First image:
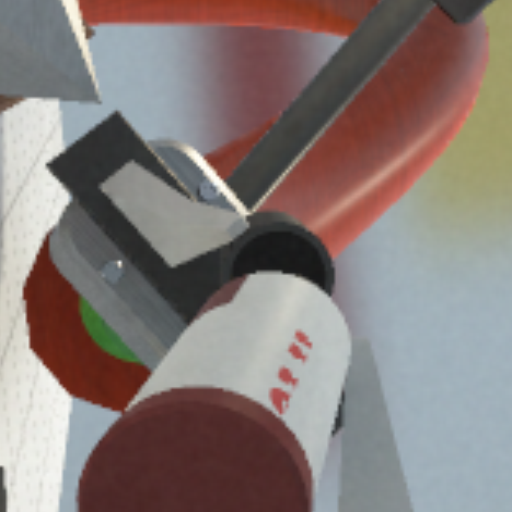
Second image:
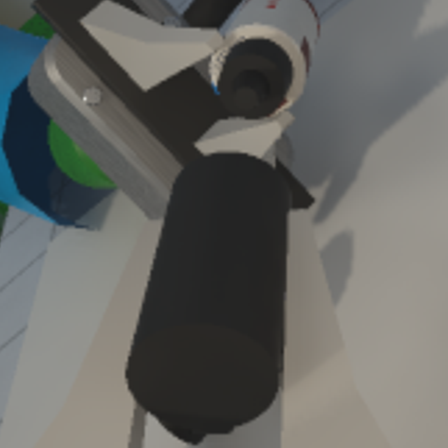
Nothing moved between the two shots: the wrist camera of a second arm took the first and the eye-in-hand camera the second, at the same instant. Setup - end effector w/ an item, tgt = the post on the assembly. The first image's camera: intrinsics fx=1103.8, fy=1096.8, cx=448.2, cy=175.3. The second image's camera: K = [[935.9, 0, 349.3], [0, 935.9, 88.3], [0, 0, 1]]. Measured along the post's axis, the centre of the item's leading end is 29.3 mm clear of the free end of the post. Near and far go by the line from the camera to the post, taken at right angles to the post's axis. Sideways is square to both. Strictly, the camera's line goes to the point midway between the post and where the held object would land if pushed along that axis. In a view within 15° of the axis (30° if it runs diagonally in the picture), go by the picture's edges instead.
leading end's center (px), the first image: (278, 277)
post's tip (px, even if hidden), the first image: (292, 304)
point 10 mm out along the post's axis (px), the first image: (302, 284)
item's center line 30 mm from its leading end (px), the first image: (270, 260)
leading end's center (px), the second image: (232, 199)
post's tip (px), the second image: (246, 98)
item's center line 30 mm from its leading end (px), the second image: (208, 342)
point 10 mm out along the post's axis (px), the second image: (238, 115)
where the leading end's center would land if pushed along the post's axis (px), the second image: (255, 138)
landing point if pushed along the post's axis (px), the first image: (247, 333)
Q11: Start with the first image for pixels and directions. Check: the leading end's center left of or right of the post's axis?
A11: left
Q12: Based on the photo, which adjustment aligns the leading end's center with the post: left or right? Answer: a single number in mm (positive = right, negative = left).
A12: 4
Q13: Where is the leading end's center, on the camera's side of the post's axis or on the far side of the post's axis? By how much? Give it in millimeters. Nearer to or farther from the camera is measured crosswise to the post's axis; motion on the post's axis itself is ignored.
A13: far side, 7 mm
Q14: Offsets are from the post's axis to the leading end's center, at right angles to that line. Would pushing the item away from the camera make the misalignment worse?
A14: Yes
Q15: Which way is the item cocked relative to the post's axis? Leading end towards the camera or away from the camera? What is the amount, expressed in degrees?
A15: towards, 13 deg
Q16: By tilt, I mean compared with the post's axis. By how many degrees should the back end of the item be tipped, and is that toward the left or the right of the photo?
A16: 6°, toward the right.
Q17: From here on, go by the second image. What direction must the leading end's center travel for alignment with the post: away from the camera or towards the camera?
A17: towards
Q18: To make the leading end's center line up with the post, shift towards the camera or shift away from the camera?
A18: towards
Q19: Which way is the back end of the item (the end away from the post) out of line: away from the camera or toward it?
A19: Away from the camera
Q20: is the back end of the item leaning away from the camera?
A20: yes
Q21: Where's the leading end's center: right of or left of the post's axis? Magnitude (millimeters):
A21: right, 4 mm
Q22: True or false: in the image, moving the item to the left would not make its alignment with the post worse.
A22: True
